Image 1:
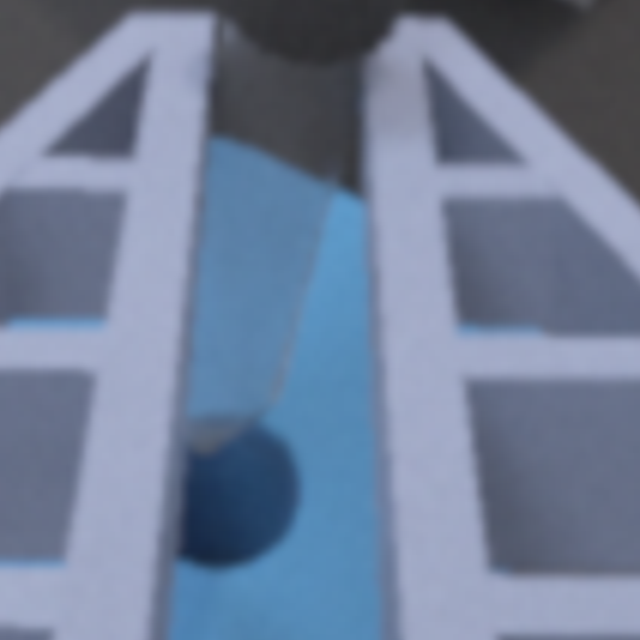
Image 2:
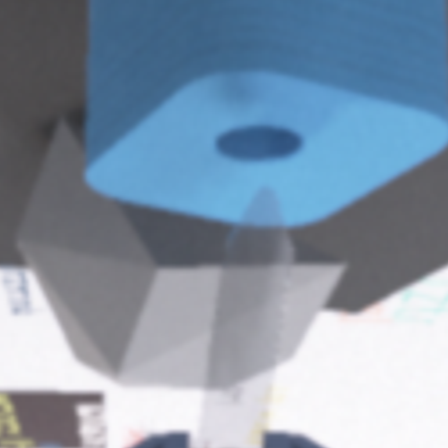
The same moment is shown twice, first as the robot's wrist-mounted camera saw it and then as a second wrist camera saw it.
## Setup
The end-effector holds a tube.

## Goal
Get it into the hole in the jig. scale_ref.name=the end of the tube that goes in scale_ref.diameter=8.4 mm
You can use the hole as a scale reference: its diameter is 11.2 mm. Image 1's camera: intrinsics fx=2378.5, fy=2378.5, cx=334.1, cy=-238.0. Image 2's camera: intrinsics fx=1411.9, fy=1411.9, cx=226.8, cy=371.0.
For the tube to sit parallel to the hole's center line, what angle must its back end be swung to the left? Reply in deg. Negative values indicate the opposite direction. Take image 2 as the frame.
-9
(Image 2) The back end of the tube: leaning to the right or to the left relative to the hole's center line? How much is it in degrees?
9° left
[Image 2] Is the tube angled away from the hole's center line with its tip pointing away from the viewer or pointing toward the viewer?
Toward
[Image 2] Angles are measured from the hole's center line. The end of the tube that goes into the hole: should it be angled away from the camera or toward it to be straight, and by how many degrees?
Away from the camera, 6°
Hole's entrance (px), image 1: [219, 489]
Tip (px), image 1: [203, 439]
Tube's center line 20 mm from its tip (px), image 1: [248, 249]
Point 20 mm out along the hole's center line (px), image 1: [217, 337]
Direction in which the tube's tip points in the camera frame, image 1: [-0.17, 0.76, 0.63]
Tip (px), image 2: [267, 189]
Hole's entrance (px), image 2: [258, 145]
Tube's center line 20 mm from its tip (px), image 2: [244, 345]
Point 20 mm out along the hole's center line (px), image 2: [259, 296]
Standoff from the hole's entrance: 5.7 mm
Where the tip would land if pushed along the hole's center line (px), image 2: [267, 147]
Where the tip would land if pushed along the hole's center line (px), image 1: [204, 480]
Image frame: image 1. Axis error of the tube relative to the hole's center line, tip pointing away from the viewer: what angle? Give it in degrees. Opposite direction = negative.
-6
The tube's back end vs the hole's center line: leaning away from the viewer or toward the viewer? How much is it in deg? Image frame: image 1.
6° away
